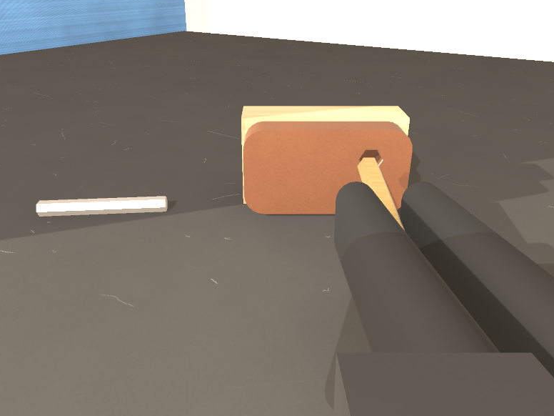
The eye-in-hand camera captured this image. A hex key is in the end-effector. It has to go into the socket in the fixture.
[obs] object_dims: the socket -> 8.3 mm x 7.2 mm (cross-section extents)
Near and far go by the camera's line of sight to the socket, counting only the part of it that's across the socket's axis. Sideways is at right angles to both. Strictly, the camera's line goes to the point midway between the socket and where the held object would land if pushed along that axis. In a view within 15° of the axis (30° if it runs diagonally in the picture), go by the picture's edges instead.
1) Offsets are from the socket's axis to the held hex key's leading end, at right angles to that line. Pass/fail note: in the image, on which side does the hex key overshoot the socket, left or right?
Left
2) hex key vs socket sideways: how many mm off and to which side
2 mm, left
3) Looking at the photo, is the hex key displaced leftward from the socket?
Yes
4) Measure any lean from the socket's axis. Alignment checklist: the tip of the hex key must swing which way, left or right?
left
